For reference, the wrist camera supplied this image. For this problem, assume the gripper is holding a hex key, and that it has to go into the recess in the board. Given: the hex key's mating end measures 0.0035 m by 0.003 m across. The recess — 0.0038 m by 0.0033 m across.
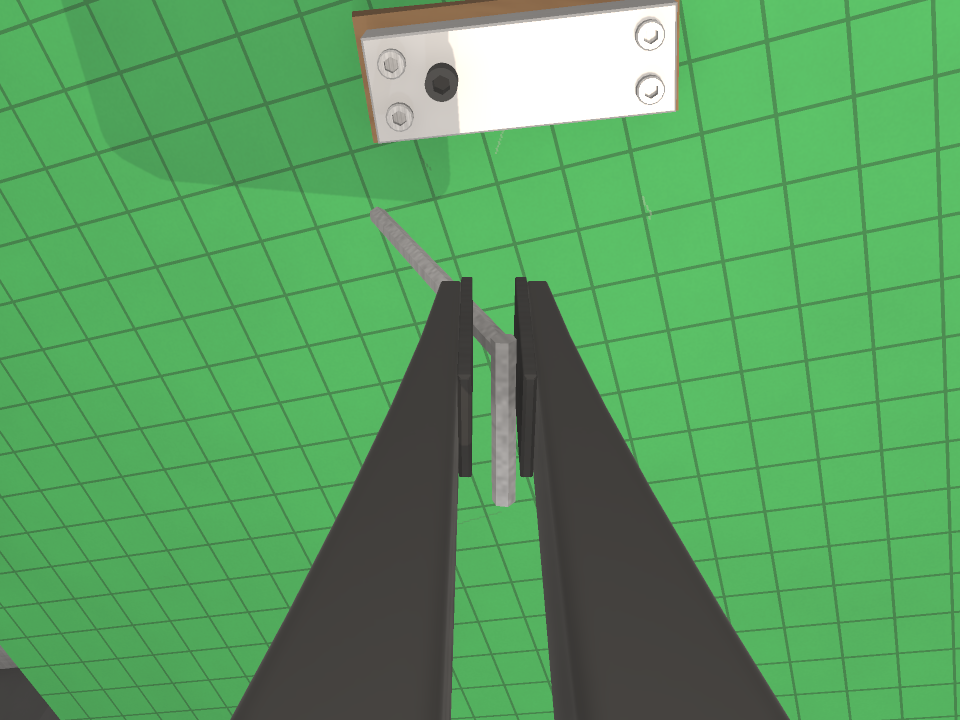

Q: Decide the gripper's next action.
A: Tilt the hex key's rear end 18 degrees left and 10 degrees to the far side, pivoting on its tip. Turn it 6 degrees counterclockwise, as seen from its rear end. Move the hex key 0.006 m right and 0.027 m to the near side. Then guide it straight in.
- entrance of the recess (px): (441, 85)
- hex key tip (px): (377, 214)
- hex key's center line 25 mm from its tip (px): (411, 251)
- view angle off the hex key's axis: 20 degrees
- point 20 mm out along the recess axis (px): (436, 110)
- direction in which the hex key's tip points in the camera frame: [-0.35, -0.41, 0.84]
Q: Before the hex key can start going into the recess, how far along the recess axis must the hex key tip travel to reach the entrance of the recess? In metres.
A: Unclear when looking along the axis: roughly 0.000 to 0.014 m. A side view would help.
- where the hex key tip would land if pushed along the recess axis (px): (381, 201)
